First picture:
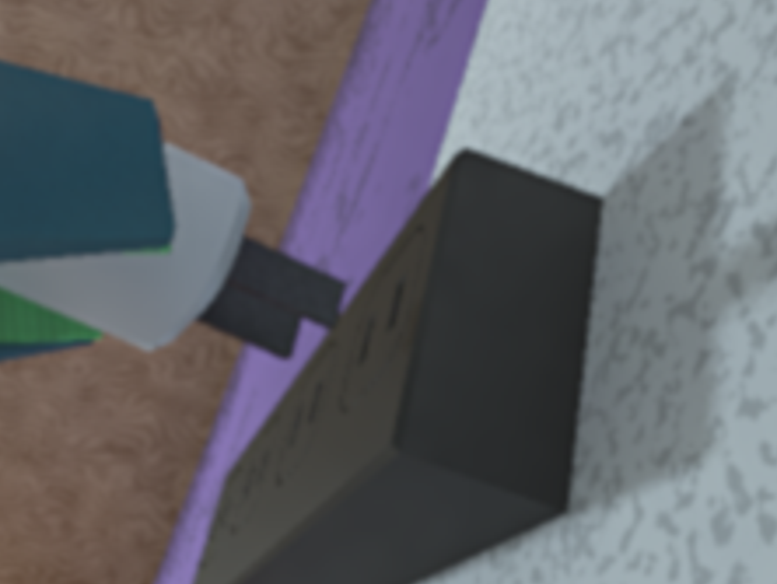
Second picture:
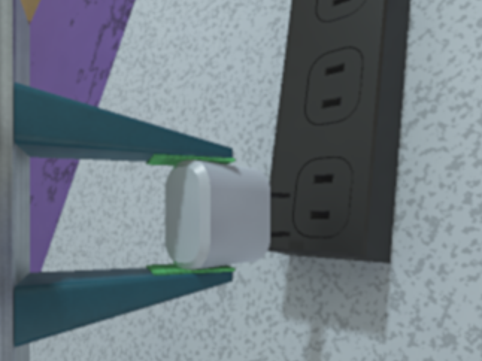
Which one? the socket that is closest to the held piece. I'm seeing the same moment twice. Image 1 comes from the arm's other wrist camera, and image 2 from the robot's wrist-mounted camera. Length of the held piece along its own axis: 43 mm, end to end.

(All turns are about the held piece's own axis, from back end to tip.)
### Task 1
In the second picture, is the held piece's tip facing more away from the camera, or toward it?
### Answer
Away
